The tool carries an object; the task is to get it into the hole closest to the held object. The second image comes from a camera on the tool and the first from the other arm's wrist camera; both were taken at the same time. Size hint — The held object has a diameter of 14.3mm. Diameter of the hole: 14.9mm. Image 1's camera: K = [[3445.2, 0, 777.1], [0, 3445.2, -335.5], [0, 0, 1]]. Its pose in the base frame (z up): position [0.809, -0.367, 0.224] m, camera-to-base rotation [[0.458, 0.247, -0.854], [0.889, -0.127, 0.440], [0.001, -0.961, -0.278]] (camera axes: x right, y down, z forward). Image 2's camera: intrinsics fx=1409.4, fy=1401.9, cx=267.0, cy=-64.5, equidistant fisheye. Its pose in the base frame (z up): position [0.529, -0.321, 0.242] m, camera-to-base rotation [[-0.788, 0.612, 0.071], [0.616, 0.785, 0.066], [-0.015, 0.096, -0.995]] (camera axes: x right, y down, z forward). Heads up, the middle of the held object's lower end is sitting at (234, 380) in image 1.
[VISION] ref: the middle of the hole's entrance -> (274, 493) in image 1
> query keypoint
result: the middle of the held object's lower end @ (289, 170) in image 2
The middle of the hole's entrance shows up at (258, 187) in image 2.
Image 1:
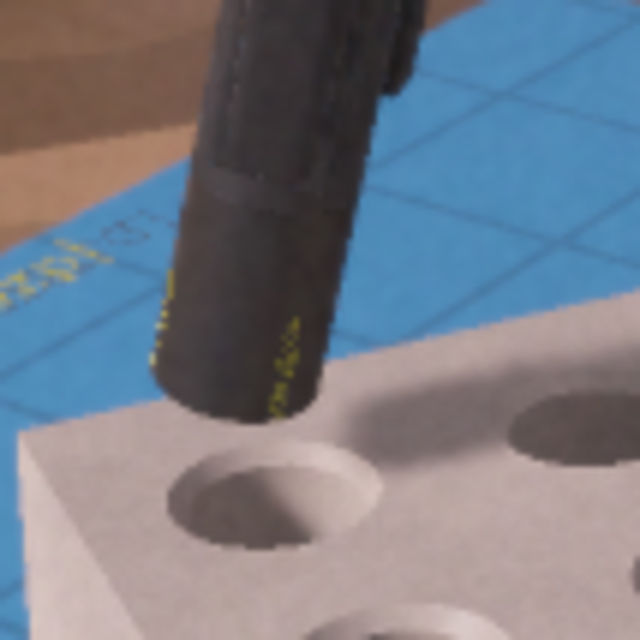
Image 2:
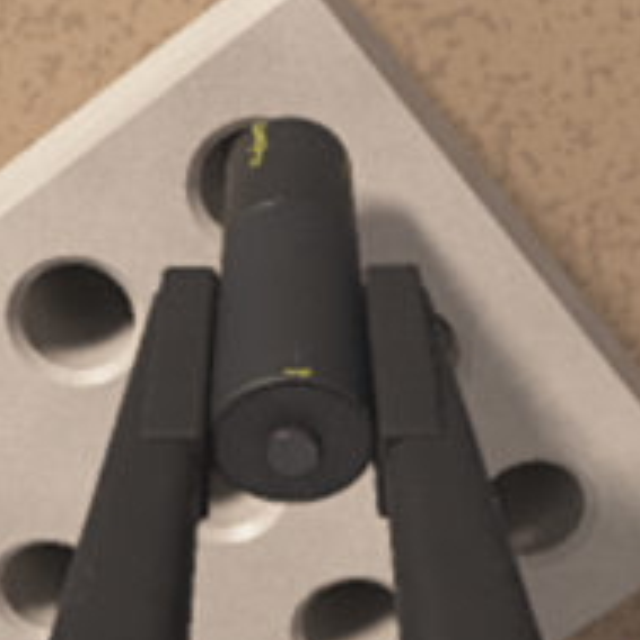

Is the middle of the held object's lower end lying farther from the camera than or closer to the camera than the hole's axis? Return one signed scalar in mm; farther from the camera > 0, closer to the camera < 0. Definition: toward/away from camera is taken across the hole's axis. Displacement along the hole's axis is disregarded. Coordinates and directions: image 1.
5.0
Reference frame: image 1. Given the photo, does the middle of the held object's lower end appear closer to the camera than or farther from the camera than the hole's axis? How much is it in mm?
5.0 mm farther
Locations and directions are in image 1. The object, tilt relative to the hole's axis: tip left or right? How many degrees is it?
12° left
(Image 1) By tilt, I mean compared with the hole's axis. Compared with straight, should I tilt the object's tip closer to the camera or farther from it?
Closer to the camera.
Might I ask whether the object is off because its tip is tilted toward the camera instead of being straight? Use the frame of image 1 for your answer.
No
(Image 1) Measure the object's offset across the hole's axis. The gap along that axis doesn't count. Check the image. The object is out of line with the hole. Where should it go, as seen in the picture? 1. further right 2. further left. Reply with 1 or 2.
1
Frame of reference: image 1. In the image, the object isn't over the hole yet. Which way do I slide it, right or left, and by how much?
Right, 2.9 mm
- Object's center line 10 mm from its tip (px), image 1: (255, 276)
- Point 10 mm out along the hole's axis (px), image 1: (269, 385)
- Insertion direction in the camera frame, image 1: [0.00, 0.96, 0.28]
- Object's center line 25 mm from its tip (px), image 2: (290, 287)
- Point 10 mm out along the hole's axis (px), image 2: (256, 211)
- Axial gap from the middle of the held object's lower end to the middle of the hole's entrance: 8.1 mm
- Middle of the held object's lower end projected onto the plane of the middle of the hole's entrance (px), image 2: (289, 152)
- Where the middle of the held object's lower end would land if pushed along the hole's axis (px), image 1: (238, 466)
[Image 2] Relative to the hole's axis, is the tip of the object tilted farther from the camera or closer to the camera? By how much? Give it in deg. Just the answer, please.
13° closer
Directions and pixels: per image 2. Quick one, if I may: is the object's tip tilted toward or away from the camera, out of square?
Toward
